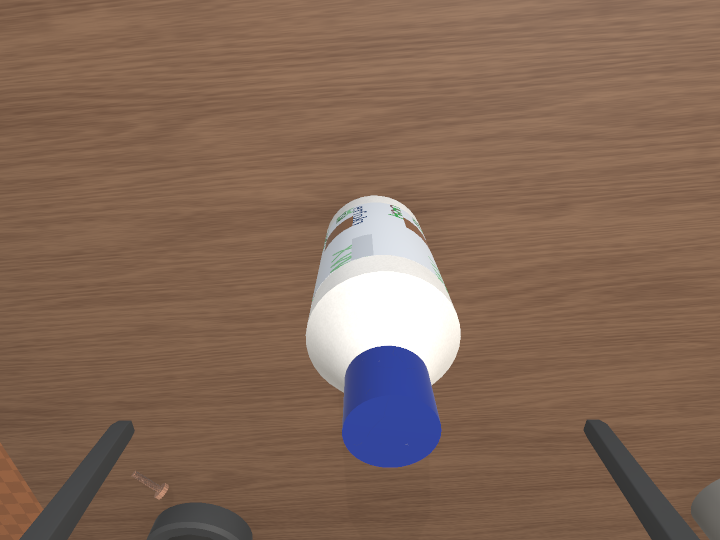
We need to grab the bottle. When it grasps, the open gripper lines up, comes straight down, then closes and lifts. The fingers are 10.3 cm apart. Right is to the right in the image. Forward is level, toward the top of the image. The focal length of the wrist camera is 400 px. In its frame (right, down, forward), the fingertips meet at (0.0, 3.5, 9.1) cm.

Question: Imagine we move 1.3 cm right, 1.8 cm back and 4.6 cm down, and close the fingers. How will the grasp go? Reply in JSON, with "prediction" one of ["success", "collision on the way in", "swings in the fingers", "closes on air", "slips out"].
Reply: {"prediction": "success"}

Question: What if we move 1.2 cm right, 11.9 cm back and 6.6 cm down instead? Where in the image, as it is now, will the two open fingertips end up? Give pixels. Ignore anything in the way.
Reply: (281, 498) and (485, 497)
